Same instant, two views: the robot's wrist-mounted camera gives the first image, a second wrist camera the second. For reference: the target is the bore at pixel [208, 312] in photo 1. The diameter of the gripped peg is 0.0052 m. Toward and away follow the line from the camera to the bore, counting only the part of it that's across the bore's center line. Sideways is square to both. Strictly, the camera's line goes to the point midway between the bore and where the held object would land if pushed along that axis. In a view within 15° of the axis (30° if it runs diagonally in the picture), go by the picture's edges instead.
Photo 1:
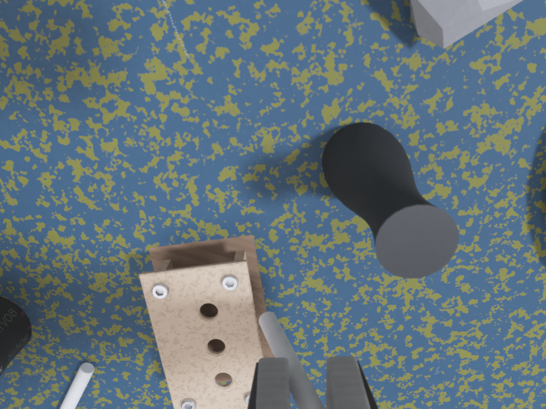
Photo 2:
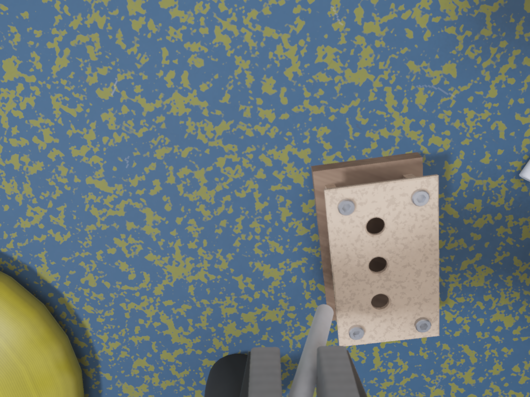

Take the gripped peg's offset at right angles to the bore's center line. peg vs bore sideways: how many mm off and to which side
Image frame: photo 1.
17 mm, right
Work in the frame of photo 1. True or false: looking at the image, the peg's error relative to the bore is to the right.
True
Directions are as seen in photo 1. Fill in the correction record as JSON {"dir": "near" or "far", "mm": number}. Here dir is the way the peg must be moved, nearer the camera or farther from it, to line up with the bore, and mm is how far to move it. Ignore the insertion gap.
{"dir": "far", "mm": 3}
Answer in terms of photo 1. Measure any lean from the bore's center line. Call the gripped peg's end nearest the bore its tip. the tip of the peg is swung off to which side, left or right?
left
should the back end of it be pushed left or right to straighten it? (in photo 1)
left
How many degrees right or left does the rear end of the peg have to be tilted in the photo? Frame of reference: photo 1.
16° left.
